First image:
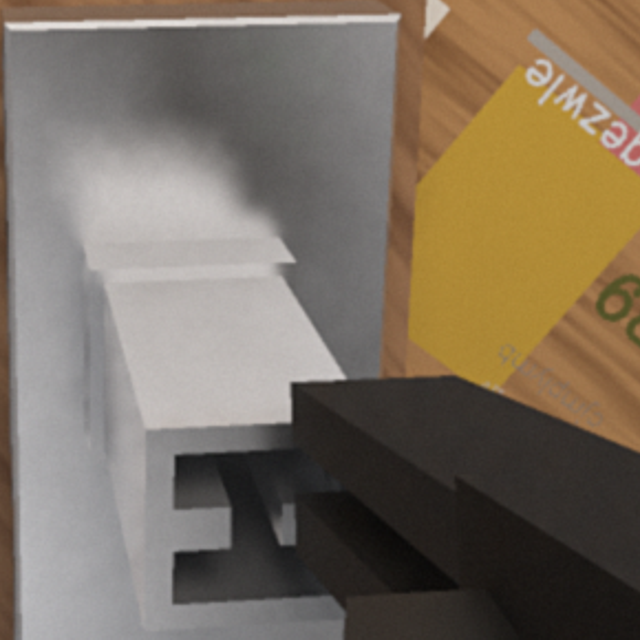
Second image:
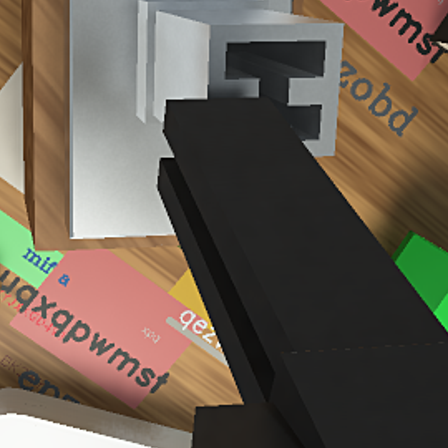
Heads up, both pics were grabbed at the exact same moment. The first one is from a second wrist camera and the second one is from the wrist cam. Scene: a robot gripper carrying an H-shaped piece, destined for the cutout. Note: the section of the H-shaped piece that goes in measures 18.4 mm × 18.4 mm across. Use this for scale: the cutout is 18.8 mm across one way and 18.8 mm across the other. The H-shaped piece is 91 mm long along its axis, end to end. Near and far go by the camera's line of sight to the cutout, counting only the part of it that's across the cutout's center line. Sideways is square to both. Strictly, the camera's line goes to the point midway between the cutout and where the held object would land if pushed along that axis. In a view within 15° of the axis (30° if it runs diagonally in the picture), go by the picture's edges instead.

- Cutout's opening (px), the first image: (256, 526)
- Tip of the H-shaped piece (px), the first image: (376, 463)
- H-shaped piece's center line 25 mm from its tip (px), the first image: (454, 520)
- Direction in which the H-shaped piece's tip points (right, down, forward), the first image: [-0.08, 0.05, 1.00]
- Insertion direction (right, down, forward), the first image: [-0.09, -0.25, 0.96]
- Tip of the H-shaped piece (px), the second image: (210, 143)
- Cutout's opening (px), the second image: (273, 92)
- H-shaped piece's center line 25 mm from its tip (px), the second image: (256, 224)
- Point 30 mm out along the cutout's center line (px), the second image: (349, 125)
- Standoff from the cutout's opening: 3 mm
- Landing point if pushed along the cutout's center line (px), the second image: (206, 139)
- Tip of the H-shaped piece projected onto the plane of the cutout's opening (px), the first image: (368, 450)
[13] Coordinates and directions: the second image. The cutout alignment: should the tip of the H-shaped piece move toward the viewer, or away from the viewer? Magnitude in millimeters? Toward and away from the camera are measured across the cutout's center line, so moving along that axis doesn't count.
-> 6 mm away
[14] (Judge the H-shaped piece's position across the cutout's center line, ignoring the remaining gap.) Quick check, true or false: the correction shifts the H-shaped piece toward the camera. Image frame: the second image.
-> False
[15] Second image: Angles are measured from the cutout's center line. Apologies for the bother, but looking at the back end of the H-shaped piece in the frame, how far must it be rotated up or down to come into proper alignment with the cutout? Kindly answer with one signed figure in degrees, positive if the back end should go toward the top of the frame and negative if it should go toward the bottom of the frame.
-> +14.3°
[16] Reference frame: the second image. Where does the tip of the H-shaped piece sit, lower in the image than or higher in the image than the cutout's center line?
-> Lower
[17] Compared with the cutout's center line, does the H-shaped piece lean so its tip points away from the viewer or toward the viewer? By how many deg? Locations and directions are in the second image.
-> 9.4° toward
